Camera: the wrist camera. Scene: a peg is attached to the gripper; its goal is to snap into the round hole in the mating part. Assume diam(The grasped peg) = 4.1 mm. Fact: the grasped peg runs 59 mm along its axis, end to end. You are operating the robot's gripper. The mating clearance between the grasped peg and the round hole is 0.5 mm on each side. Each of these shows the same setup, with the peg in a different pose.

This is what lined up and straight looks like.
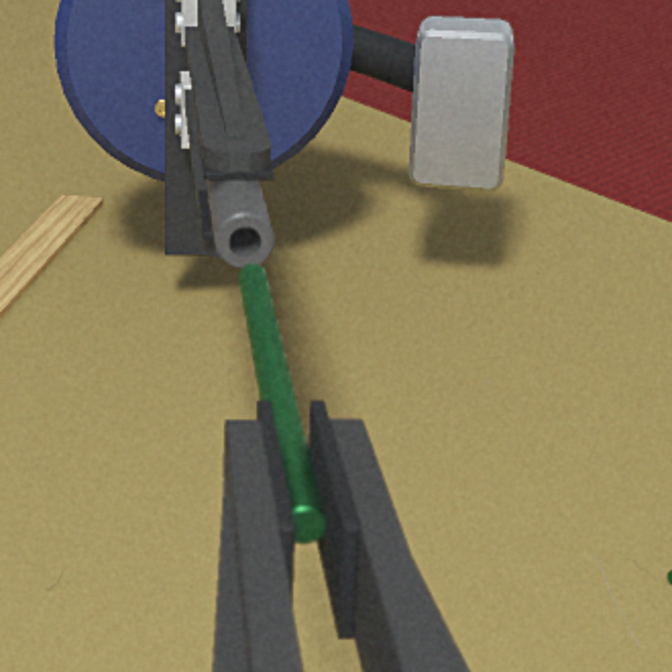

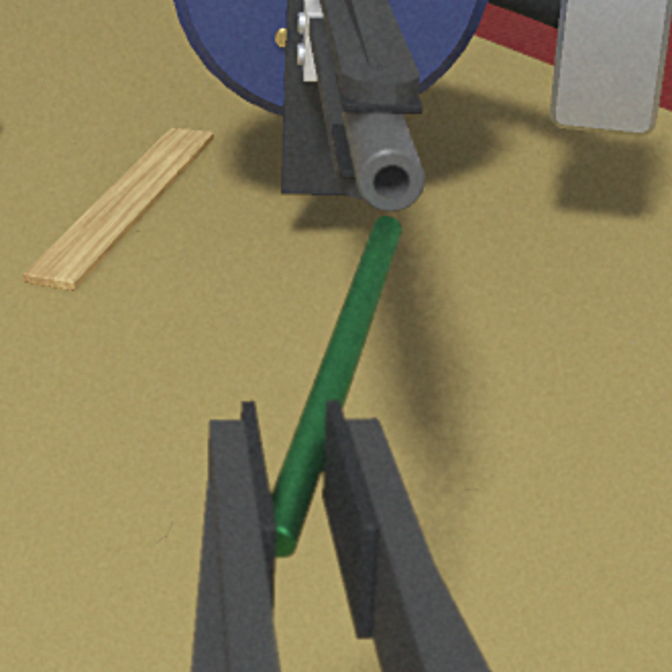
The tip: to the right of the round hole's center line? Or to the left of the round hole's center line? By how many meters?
left, 0.002 m
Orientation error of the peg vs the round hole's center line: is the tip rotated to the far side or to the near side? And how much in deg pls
near side, 3.2°
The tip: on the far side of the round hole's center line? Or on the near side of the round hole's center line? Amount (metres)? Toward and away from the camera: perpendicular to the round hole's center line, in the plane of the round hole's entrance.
far side, 0.006 m
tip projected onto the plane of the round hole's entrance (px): (387, 225)
